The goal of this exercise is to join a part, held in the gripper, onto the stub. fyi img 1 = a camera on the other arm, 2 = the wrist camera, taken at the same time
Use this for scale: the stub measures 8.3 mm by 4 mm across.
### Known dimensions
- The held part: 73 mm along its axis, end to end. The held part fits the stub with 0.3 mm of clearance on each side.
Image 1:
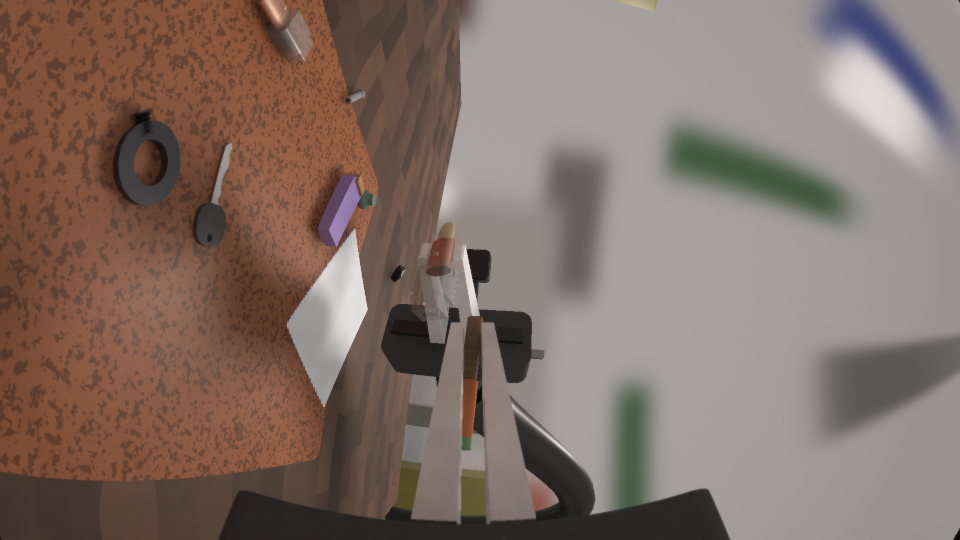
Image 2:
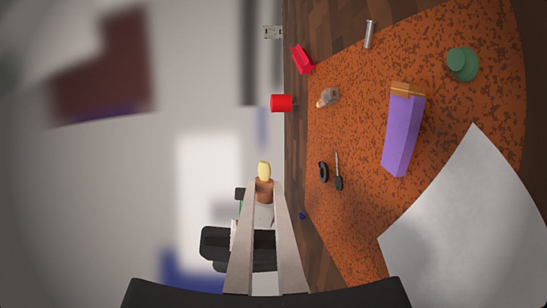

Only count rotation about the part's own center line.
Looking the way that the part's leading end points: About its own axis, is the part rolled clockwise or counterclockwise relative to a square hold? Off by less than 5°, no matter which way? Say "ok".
clockwise
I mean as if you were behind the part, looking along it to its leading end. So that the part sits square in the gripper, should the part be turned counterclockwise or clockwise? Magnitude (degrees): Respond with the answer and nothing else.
20.4° counterclockwise
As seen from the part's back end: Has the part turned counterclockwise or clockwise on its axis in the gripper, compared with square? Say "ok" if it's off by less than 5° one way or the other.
clockwise
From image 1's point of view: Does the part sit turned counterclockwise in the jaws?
yes
